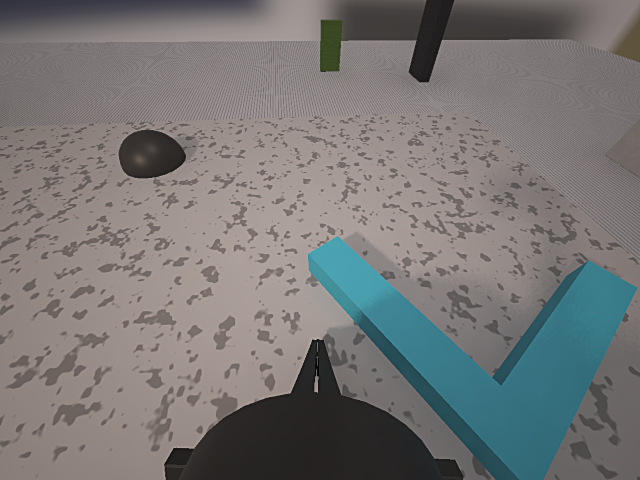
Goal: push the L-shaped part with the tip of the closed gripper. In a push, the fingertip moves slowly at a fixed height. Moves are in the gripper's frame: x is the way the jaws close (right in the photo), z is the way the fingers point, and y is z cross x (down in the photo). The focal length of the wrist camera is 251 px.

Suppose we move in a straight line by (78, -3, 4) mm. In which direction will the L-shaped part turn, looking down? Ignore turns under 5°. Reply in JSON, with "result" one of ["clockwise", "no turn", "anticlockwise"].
{"result": "no turn"}

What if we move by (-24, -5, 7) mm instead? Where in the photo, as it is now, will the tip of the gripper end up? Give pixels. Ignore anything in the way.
(280, 332)

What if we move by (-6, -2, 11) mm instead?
(308, 334)

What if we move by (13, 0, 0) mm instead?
(339, 348)

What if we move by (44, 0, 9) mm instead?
(387, 341)

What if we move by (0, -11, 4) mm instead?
(318, 326)
